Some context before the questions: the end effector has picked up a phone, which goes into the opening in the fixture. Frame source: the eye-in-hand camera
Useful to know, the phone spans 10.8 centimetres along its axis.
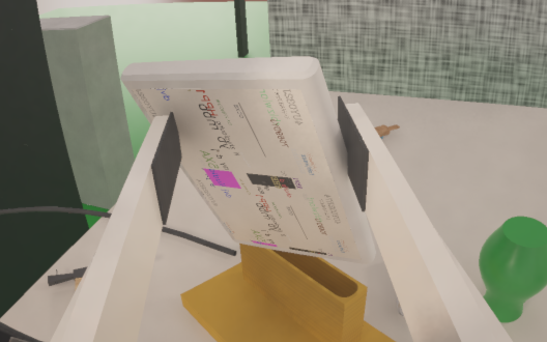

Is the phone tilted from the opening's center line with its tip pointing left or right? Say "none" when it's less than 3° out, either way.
Right

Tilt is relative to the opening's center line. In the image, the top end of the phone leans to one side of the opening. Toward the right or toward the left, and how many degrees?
Toward the left, 15°

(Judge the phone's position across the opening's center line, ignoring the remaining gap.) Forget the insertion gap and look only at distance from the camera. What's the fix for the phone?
Move it away from the camera.

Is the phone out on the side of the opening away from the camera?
No

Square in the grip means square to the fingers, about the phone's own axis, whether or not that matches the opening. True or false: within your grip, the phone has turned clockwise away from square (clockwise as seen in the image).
True

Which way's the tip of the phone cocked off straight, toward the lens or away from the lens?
Away

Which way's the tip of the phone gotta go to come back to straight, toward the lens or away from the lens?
Toward

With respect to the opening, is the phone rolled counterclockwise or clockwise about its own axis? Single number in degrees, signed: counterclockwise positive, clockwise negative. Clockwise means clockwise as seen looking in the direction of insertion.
26

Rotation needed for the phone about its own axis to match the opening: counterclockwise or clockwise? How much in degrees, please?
26° clockwise
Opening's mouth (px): (297, 255)
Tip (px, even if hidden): (300, 246)
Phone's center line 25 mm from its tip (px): (285, 217)
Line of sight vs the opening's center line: 49°
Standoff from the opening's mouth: 12 mm
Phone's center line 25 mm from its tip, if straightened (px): (300, 201)
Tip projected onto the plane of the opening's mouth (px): (301, 265)
